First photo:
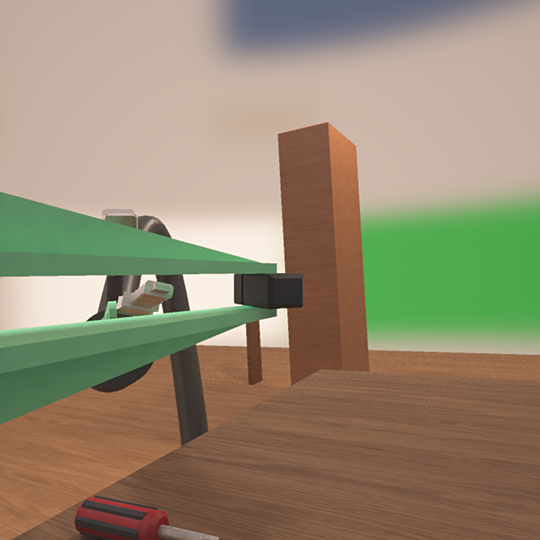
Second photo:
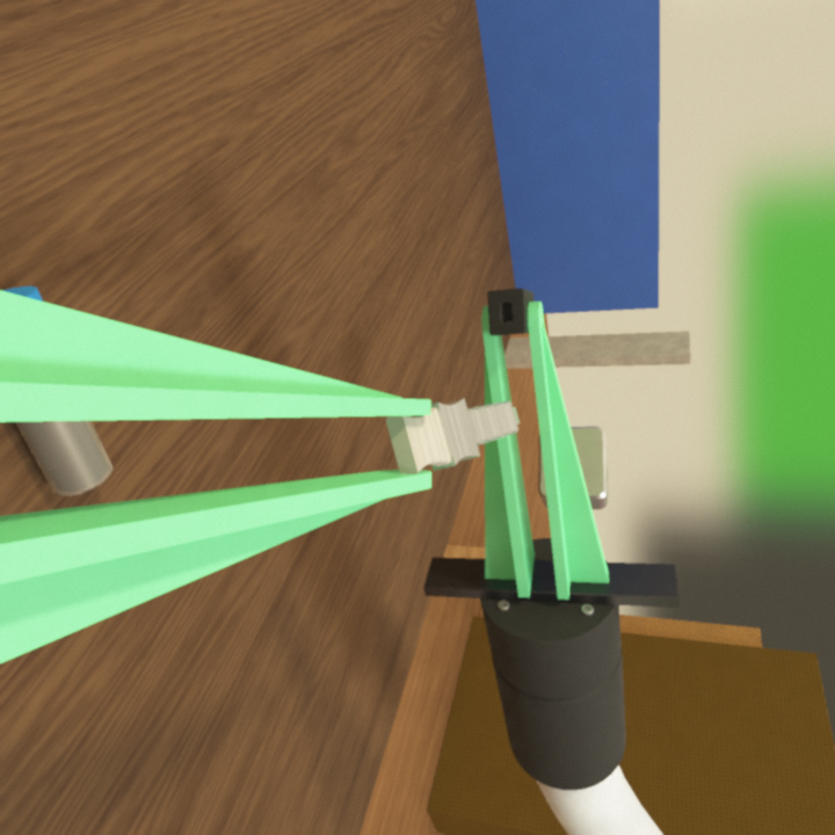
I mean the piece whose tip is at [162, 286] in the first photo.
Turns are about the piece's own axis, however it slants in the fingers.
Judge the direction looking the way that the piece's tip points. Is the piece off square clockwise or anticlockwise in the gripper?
Anticlockwise
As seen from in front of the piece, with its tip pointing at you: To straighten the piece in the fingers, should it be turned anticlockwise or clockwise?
Anticlockwise
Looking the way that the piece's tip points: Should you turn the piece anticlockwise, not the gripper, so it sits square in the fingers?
No
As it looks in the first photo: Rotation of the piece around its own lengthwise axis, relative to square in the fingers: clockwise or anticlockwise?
Clockwise
